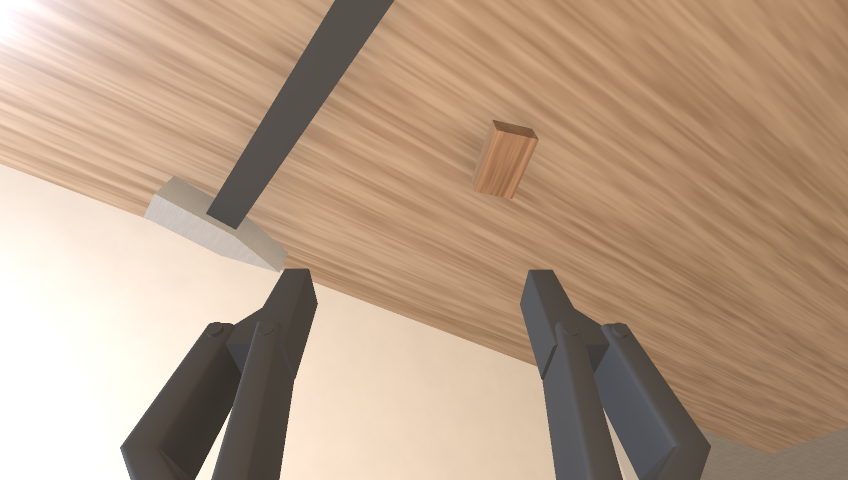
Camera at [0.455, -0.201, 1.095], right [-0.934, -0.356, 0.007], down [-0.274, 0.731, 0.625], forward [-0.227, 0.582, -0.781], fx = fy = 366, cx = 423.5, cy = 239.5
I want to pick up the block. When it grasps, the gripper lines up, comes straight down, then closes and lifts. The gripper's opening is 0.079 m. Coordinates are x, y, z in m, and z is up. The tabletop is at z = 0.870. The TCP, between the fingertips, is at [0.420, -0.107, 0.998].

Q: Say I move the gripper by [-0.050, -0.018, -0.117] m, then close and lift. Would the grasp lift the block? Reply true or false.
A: true

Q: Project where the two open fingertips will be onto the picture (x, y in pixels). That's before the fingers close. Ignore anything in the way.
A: [441, 152] and [567, 153]

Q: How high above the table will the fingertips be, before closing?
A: 0.011 m

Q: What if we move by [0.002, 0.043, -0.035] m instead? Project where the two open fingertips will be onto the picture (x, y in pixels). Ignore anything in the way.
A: [309, 291] and [462, 291]

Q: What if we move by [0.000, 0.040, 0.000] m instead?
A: [296, 345] and [476, 346]

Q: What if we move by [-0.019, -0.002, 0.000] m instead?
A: [363, 296] and [568, 296]

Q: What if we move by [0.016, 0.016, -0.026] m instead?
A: [285, 260] and [462, 261]
